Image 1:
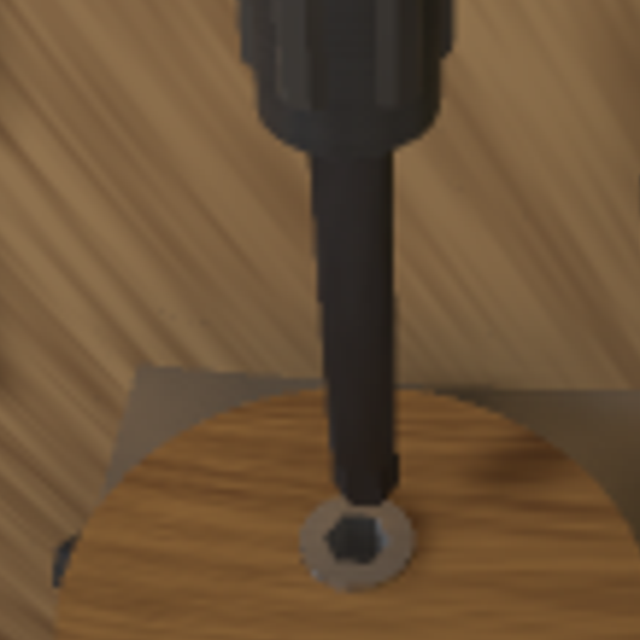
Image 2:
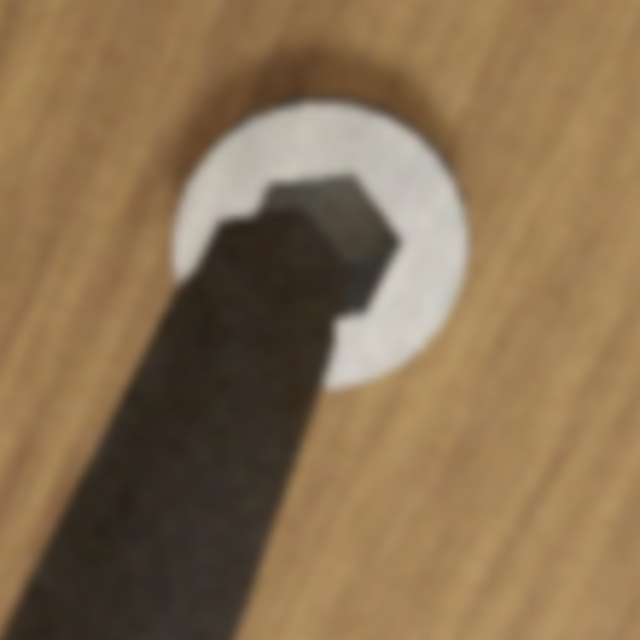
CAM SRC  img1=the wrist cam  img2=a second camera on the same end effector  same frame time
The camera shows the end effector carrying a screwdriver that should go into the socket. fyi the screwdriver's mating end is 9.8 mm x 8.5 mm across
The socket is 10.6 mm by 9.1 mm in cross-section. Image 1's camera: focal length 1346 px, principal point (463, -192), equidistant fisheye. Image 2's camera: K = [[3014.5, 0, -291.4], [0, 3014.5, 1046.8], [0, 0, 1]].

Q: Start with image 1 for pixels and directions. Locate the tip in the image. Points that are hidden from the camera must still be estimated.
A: (365, 484)
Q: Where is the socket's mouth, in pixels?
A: (356, 539)
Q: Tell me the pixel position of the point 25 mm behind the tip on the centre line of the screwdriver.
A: (360, 386)
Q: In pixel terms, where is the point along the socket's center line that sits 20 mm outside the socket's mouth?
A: (350, 470)
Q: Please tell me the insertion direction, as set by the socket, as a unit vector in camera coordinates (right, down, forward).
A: [-0.01, 0.89, 0.45]
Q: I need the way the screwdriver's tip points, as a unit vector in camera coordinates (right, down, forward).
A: [-0.02, 0.89, 0.45]
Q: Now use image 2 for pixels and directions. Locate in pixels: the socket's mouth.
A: (318, 249)
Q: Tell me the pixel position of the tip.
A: (271, 280)
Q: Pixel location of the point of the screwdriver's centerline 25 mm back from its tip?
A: (208, 431)
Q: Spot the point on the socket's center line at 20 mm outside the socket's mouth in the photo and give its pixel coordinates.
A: (275, 361)
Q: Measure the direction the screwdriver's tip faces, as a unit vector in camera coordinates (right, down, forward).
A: [0.28, -0.52, 0.81]
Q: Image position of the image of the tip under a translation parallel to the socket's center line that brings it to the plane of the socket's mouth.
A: (300, 210)
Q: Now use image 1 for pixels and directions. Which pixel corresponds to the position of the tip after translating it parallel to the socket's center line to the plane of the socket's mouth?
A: (369, 529)
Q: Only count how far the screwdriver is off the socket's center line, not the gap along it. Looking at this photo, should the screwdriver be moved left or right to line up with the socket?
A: It should be moved left.
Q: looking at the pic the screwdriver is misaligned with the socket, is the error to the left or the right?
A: to the right
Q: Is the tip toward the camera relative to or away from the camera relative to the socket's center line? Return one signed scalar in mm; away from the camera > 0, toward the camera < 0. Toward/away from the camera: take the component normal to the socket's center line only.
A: +1.7
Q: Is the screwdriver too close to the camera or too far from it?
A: Too far
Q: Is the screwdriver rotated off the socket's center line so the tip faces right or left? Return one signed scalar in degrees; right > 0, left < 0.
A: -1
